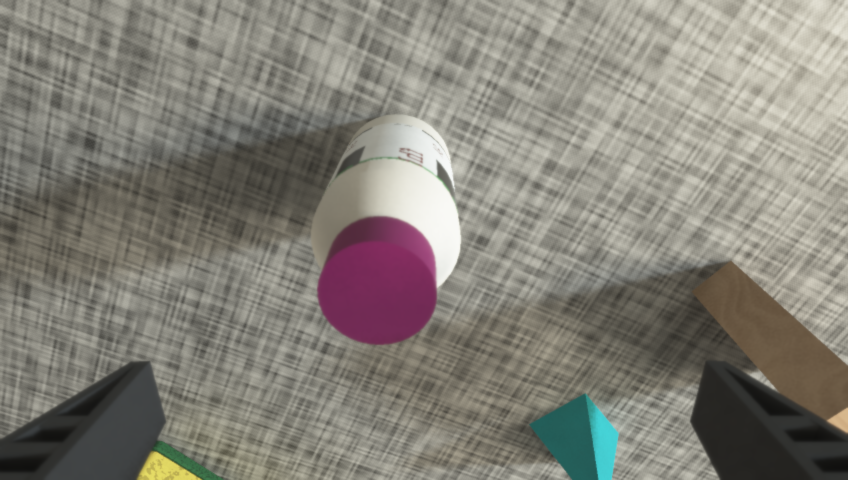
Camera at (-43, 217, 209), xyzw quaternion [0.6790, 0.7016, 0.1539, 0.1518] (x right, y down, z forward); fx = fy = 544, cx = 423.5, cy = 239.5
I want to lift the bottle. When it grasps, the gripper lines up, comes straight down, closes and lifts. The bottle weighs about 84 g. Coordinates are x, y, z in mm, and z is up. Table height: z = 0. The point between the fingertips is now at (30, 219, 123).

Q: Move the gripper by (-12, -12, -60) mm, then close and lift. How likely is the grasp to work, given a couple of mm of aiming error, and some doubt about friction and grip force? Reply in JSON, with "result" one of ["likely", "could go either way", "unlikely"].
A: {"result": "likely"}

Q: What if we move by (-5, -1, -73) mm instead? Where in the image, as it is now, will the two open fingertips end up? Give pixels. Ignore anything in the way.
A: (256, 225) and (595, 224)

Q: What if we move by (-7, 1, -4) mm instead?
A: (167, 350) and (703, 350)
